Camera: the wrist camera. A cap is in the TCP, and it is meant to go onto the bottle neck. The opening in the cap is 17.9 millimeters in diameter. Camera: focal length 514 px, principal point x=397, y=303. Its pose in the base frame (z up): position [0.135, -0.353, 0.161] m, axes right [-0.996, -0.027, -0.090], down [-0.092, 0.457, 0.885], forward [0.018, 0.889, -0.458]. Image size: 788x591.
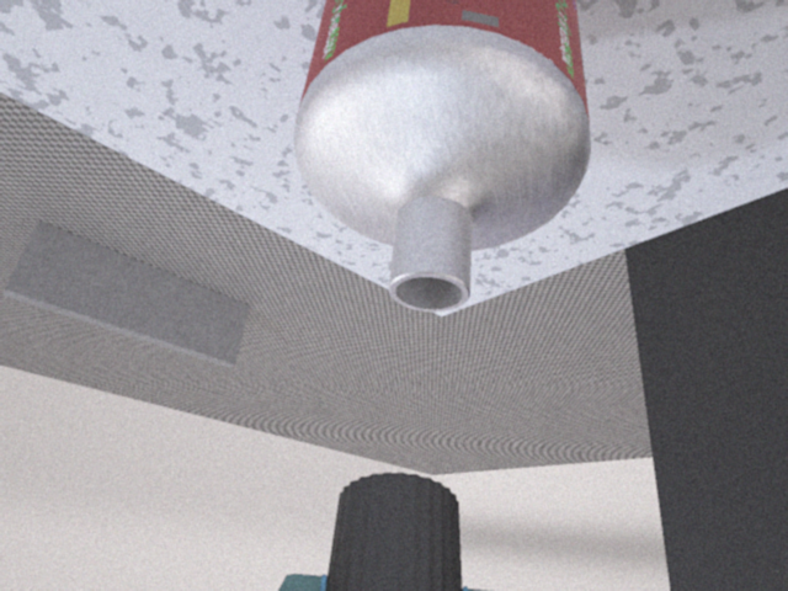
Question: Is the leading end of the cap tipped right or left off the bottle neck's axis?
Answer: Left

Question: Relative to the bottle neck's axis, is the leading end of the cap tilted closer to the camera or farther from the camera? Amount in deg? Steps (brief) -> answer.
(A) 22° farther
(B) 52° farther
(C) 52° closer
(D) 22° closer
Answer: If it were straight, the cap would be seen about 84° from end-on
It's seen about 62° from end-on
Its back end leans 84 - 62 = 22° closer to the camera, so its leading end points farther from the camera
Answer: A

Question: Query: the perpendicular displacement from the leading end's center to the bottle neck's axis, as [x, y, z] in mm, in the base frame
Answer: [-2.2, -17.8, 0.0]

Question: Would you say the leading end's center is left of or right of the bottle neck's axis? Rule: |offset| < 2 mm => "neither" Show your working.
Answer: Leading end at x=398, y=504, bottle neck at x=428, y=294
Gap along the axis ≈ 37.5 mm
Pushed straight on, it lands at x=413, y=330
Its miss has a component of 12.8 px left
Scale that way ≈ 4.7 px/mm
Offset = 12.8 / 4.7 = 2.7 mm
Answer: Left

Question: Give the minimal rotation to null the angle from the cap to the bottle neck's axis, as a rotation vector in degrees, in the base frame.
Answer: [-22, 1, 0]

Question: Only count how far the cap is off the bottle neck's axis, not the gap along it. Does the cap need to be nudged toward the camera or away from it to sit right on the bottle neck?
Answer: Toward it

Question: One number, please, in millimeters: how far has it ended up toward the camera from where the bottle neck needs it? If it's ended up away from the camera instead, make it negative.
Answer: -17.7 mm

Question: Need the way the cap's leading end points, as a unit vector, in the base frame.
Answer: [0.02, 0.37, -0.93]

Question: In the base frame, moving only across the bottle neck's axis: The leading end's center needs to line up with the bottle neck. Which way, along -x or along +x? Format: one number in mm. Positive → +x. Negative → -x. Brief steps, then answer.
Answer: Move right ≈ 2.7 mm, along [-1.00, -0.03, 0.00]
Move farther from the camera ≈ -17.7 mm, along [-0.03, 1.00, 0.00]
x: 2.7 × -1.0 + -17.7 × -0.03 = -2.2 mm
Answer: -2.2
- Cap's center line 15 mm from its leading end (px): x=394, y=586
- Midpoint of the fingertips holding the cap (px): x=393, y=589
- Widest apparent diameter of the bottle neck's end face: 82 px
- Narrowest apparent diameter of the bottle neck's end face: 39 px
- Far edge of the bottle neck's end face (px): x=427, y=312
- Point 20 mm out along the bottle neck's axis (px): x=422, y=391
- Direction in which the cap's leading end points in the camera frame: [0.05, -0.66, 0.75]
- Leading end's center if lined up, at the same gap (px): x=414, y=493
